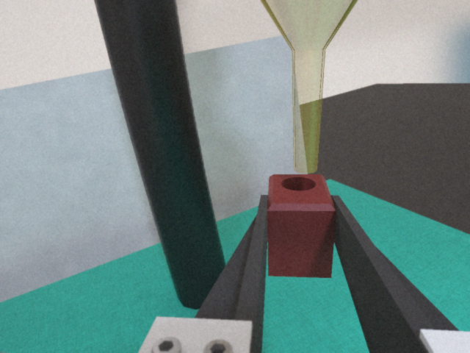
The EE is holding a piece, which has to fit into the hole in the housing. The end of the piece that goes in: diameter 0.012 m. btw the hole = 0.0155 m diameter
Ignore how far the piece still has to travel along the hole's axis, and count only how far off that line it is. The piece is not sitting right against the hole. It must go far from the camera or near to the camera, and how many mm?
Far from the camera, by 7.7 mm.
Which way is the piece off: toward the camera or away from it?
Toward the camera, 7.7 mm.
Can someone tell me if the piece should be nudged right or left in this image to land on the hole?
It should be nudged left.
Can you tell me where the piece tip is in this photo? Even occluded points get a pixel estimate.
[305, 169]
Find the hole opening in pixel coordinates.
[298, 183]
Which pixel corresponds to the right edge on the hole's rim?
[316, 184]
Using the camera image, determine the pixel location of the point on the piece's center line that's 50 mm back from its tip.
[308, 37]
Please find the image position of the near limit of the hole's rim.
[297, 190]
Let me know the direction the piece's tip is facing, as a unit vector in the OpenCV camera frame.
[0.05, 0.92, 0.38]
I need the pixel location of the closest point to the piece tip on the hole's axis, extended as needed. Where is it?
[298, 163]
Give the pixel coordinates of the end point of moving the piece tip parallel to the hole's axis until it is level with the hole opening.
[304, 190]
